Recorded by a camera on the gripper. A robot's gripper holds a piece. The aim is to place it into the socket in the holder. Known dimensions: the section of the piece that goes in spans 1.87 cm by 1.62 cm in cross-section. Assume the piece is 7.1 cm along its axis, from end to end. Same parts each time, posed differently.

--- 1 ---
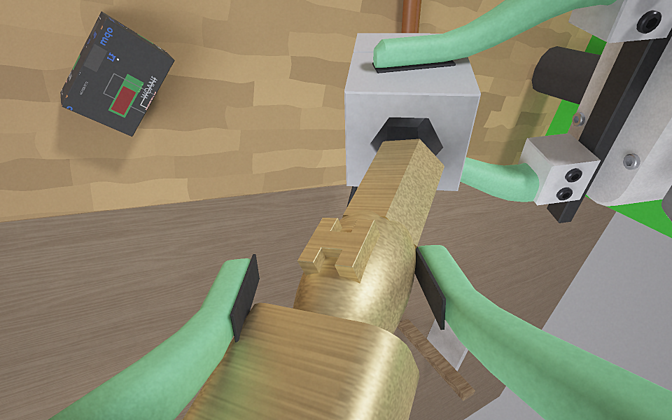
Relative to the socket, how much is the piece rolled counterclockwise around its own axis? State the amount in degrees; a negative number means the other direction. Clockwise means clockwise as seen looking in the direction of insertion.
17
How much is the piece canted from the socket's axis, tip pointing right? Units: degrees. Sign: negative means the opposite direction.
16
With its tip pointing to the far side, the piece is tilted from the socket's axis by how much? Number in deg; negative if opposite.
-2
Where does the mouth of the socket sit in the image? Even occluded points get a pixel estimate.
(405, 146)

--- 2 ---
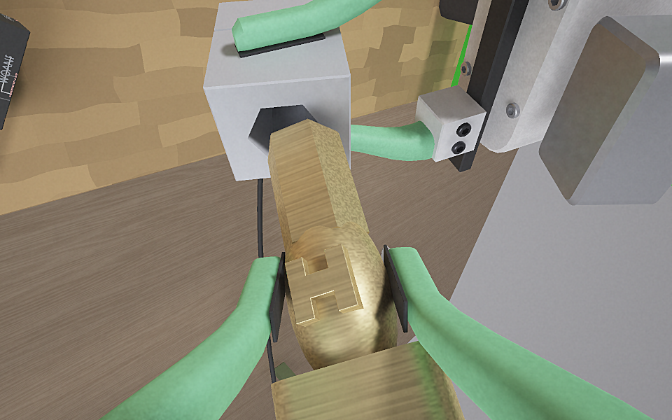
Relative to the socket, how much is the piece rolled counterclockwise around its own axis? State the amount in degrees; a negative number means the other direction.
17
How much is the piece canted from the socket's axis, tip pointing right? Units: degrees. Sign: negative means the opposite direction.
-8
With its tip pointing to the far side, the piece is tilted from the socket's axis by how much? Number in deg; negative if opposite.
-11
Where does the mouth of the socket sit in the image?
(286, 134)

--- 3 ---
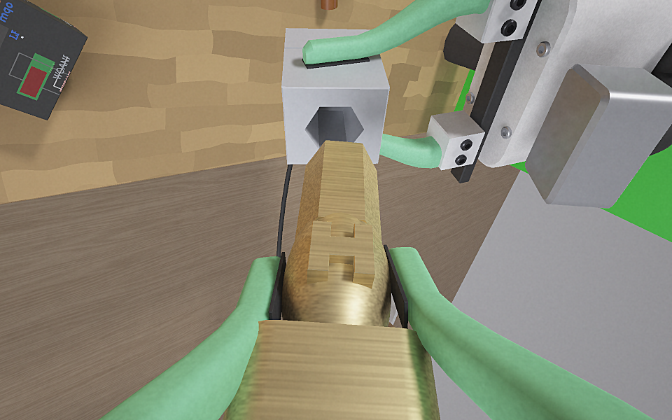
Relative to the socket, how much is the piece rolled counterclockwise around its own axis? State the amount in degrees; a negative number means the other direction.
-2
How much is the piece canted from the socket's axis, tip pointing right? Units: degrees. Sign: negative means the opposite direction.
5
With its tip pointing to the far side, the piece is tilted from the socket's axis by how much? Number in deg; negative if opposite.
3
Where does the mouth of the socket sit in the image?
(334, 129)
